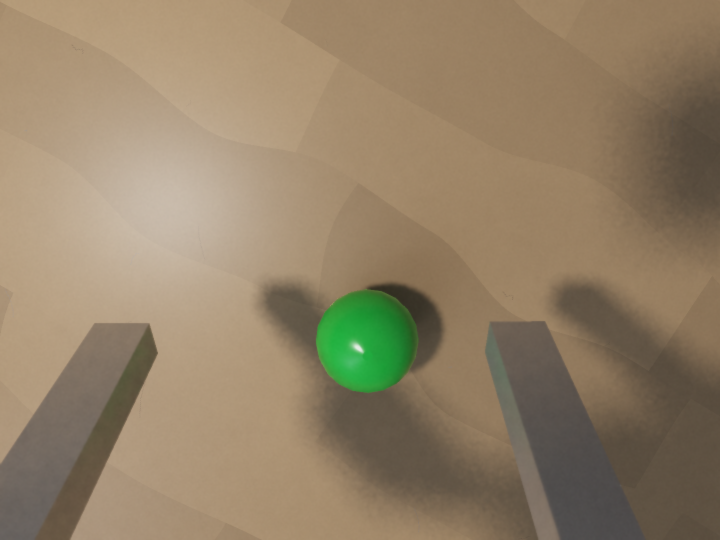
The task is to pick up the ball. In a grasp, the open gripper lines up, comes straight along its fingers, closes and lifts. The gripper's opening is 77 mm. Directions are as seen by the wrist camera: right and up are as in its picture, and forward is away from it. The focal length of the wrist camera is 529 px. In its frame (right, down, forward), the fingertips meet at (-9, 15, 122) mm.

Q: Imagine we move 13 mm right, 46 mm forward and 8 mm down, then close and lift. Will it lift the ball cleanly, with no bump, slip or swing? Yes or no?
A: Yes

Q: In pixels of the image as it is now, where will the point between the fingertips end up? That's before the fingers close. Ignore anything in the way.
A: (370, 343)
